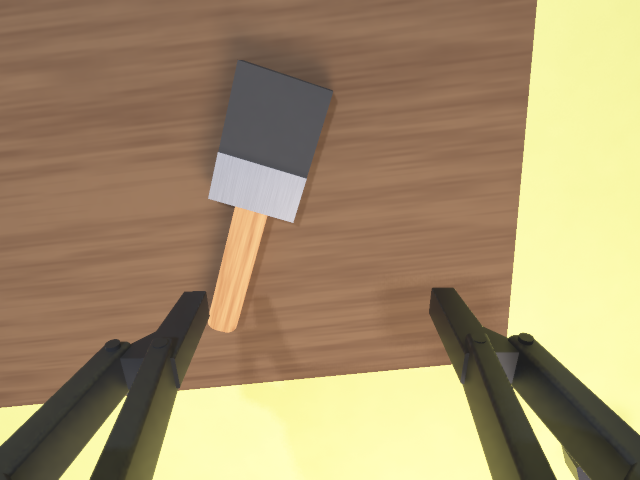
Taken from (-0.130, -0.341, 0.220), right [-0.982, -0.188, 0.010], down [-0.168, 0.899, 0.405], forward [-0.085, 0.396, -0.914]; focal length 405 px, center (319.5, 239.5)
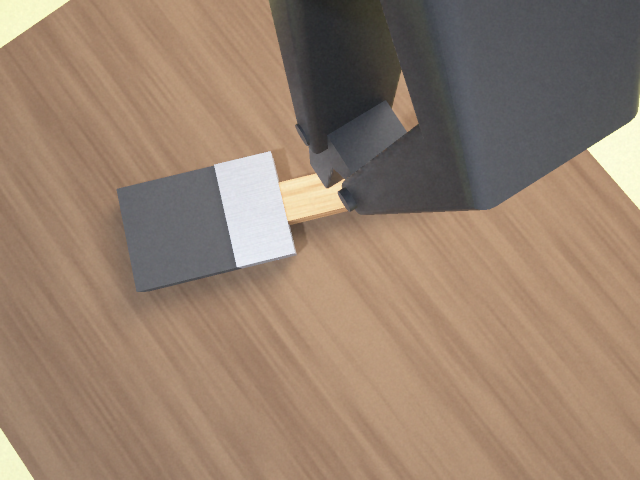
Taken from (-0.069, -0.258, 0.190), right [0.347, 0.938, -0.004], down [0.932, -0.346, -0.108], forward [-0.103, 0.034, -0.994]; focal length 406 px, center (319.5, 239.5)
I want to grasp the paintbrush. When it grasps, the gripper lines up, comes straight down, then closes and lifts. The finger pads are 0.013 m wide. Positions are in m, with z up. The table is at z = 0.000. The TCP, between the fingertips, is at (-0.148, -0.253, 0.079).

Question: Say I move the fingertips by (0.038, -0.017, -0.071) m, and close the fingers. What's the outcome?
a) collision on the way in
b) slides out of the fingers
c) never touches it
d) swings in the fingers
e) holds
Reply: e
